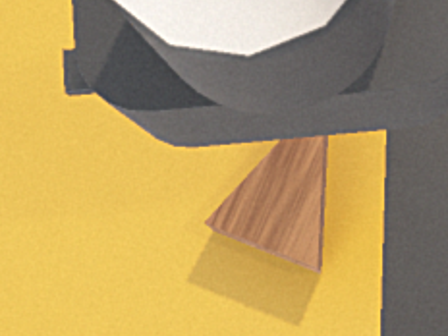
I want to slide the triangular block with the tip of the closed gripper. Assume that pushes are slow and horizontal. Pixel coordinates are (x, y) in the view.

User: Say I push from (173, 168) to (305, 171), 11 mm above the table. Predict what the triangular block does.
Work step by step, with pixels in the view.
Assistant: In the view, it goes mostly right.
The center of mass is at (285, 197).
The push's line passes above the center of mass.
Pushing right, above the center of mass, turns it clockwise.
Answer: It slides, and turns clockwise by about 35° (seen from above).
